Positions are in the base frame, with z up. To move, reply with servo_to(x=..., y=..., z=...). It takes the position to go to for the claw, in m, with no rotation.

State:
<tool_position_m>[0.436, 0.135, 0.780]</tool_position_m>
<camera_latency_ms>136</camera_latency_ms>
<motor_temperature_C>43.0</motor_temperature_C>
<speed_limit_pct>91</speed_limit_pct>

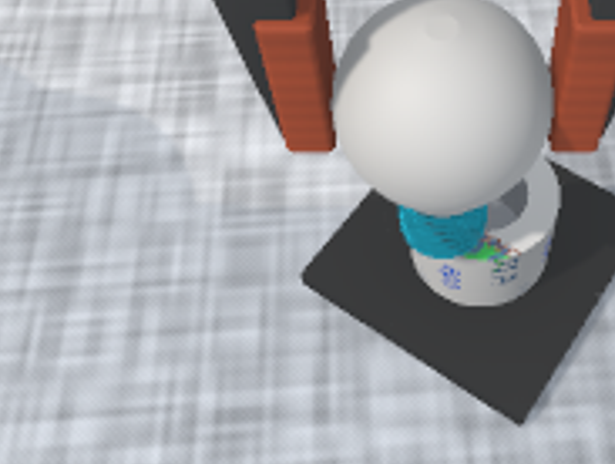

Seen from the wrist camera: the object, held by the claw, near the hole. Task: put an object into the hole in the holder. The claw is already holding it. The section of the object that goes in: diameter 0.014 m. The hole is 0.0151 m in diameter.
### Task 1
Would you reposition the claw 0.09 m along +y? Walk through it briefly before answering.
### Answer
Now at [0.436, 0.135, 0.780]
Move by [0.000, 0.090, 0.000]
x: 0.436 + 0.000 = 0.436
y: 0.135 + 0.090 = 0.225
z: 0.780 + 0.000 = 0.780
So: servo_to(x=0.436, y=0.225, z=0.780)
